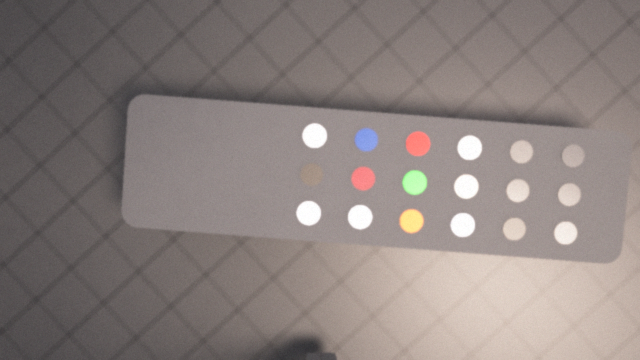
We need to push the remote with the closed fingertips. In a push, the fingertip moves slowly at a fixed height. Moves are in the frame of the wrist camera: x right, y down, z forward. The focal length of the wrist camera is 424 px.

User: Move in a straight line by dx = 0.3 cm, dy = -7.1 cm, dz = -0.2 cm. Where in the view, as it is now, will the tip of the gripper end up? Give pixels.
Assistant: (329, 147)

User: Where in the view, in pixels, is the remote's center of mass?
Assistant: (372, 178)

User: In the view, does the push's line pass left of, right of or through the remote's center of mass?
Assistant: Left of it

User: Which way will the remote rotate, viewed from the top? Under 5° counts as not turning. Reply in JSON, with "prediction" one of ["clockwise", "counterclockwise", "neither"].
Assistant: {"prediction": "clockwise"}

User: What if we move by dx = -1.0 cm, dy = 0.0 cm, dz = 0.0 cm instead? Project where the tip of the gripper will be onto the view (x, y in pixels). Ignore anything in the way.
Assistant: (292, 358)
